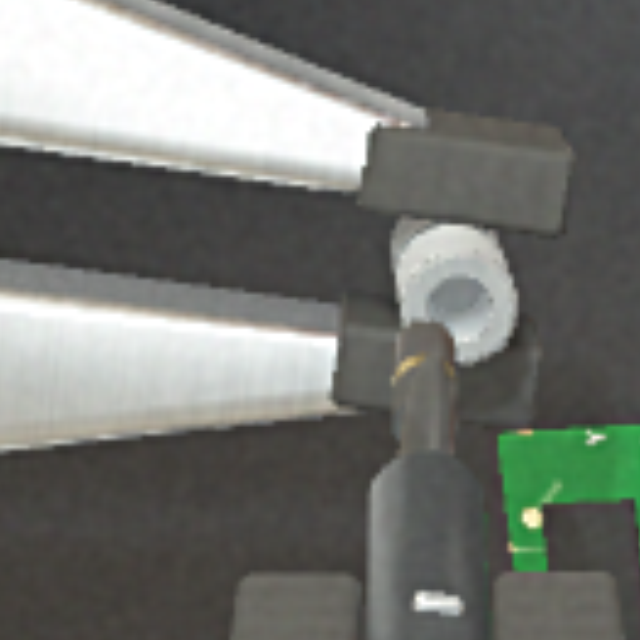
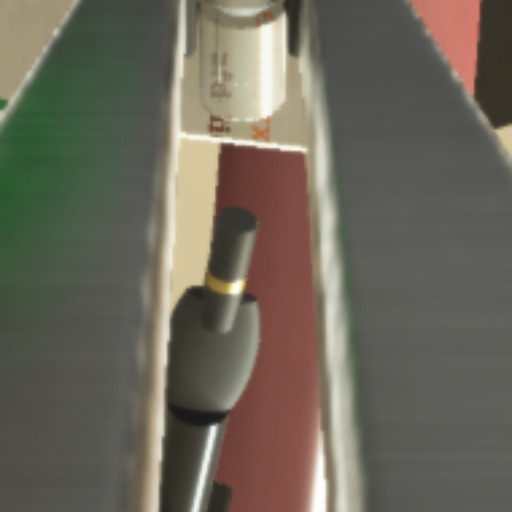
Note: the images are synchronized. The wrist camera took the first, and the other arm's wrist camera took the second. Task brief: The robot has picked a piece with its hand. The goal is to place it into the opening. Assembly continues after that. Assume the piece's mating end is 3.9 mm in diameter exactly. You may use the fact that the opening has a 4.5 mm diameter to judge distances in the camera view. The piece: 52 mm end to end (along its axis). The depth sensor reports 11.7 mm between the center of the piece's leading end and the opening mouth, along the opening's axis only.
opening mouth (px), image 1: [459, 309]
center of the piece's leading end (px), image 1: [424, 346]
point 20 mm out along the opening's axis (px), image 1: [476, 377]
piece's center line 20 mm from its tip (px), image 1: [426, 480]
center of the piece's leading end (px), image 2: [238, 219]
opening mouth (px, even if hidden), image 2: [241, 98]
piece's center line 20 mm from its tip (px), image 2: [203, 378]
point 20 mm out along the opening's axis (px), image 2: [241, 267]
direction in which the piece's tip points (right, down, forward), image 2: [0.18, -0.89, -0.43]
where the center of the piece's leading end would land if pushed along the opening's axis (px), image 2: [238, 116]
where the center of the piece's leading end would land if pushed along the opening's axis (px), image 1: [417, 308]
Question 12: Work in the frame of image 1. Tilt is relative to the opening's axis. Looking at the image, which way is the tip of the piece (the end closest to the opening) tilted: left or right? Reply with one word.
right
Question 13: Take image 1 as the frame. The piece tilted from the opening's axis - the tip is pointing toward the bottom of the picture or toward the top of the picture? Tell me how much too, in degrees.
10° up
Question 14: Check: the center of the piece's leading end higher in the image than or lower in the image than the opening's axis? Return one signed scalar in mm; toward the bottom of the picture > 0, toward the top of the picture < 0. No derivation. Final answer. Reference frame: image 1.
-0.1
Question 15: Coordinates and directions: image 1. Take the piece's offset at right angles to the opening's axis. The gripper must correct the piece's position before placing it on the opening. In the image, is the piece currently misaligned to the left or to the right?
To the left
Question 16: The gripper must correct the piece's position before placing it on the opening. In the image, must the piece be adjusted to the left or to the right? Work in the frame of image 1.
To the right
